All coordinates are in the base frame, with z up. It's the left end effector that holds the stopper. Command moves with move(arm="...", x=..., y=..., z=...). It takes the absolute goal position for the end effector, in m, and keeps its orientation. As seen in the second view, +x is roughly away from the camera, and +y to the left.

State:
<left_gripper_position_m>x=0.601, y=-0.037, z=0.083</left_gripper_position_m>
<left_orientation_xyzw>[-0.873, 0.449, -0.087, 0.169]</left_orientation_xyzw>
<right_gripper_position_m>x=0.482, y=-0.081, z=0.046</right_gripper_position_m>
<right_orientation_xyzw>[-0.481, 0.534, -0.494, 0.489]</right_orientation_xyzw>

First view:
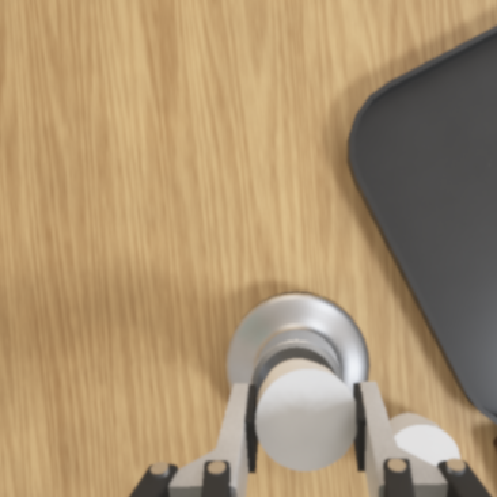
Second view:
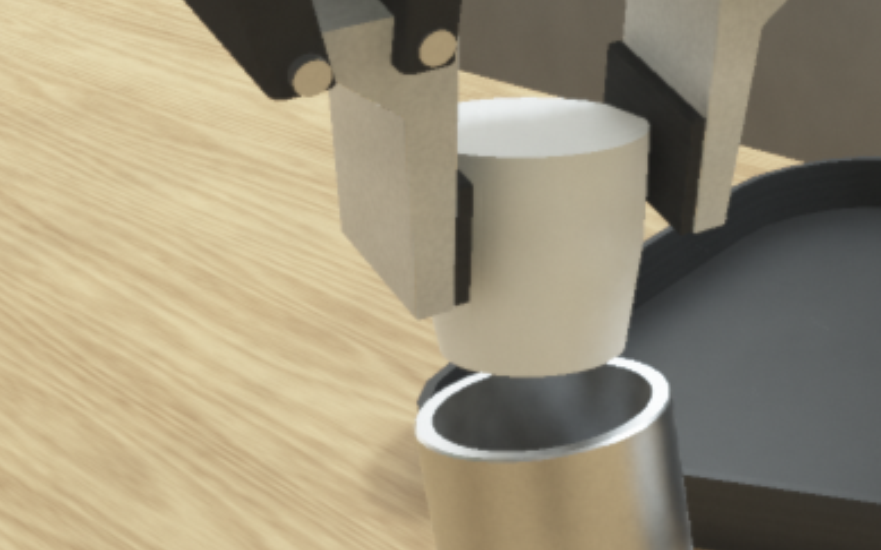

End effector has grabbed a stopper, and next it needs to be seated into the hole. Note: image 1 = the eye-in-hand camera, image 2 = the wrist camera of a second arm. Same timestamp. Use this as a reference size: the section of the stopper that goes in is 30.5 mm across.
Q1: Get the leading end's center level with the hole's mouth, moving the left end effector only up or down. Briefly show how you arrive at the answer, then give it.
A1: Now at x=0.601, y=-0.037, z=0.083
Move by x=0.000, y=0.000, z=-0.009
x: 0.601 + 0.000 = 0.601
y: -0.037 + 0.000 = -0.037
z: 0.083 - 0.009 = 0.074
=> move(arm="left", x=0.601, y=-0.037, z=0.074)
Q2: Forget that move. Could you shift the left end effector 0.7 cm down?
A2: move(arm="left", x=0.601, y=-0.037, z=0.076)
